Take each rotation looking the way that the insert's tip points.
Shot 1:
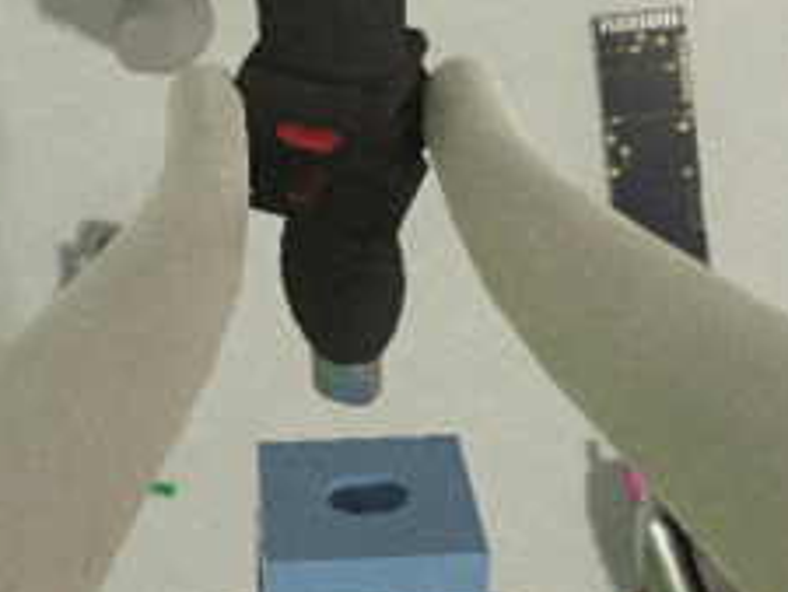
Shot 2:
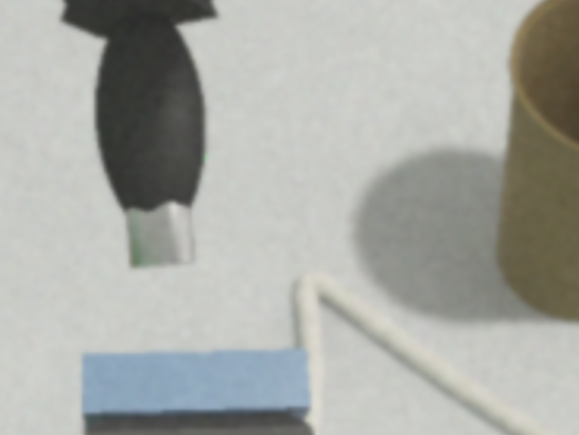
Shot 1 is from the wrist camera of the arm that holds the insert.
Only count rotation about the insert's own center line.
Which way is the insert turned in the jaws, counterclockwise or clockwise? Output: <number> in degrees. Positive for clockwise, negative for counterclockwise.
26
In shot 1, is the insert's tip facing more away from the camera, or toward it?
Away
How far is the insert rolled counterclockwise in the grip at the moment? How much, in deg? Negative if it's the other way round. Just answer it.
-26
